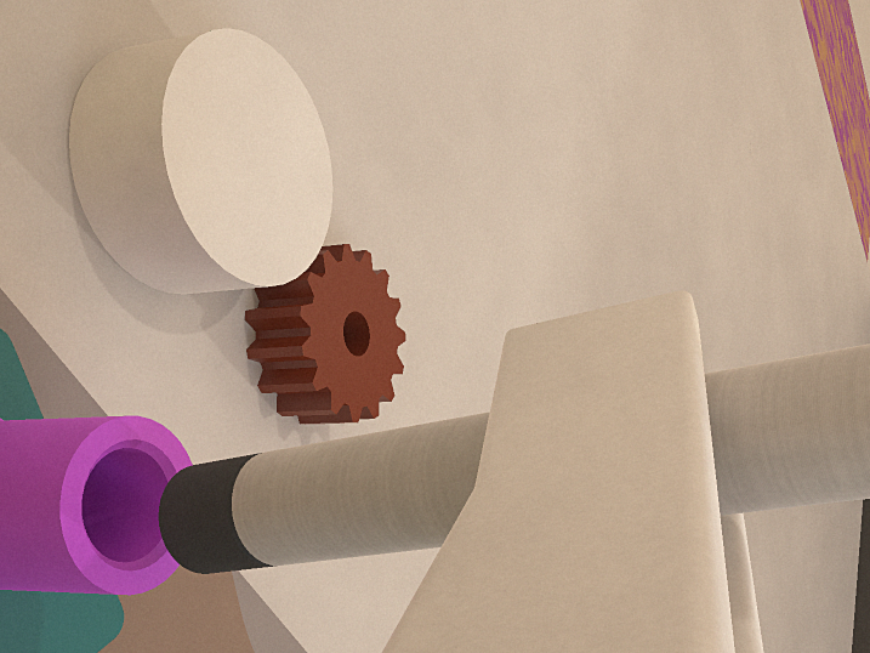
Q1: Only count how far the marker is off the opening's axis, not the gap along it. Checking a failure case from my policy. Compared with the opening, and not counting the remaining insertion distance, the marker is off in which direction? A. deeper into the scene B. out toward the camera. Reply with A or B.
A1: A
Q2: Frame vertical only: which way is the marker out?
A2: Toward the bottom
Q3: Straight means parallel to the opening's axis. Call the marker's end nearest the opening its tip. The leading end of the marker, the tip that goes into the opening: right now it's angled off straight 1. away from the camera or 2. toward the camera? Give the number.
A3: 1
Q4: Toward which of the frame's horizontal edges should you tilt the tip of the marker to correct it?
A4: Toward the top edge
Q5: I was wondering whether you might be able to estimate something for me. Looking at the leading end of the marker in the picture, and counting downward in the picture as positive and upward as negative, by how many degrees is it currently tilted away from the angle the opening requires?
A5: +6°
